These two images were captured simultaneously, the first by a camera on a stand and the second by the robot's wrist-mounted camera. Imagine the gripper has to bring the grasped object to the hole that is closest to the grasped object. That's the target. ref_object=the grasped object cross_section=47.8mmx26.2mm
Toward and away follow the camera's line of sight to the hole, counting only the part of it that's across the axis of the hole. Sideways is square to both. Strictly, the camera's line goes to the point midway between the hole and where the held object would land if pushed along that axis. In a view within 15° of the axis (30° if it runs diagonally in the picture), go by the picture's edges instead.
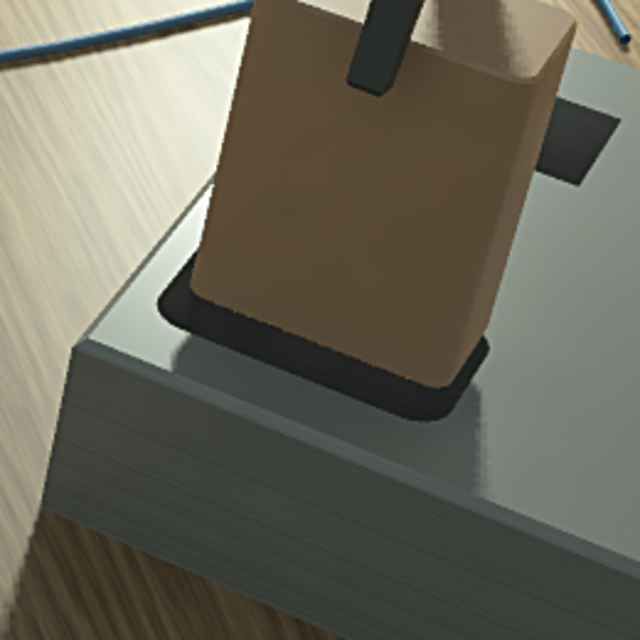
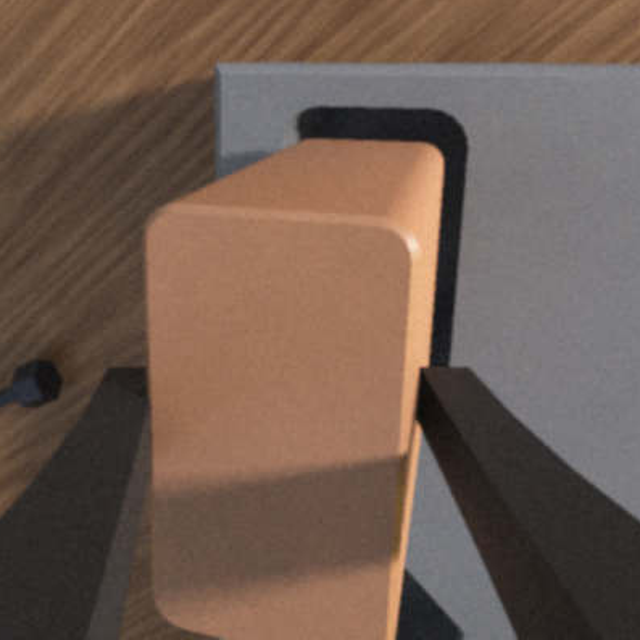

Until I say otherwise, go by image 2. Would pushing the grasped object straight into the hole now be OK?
Yes. It's lined up and straight, so slide it straight in.
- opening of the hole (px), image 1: (322, 325)
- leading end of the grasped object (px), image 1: (338, 306)
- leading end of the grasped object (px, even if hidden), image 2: (359, 275)
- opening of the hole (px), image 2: (366, 257)
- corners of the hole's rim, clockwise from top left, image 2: (283, 105), (471, 109), (446, 404), (277, 381)
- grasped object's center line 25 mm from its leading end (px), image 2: (335, 321)
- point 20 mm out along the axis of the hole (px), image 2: (349, 288)
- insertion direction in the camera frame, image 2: [0.31, -0.24, 0.92]
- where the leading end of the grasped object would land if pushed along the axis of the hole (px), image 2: (363, 267)
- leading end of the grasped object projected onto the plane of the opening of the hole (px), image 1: (331, 330)
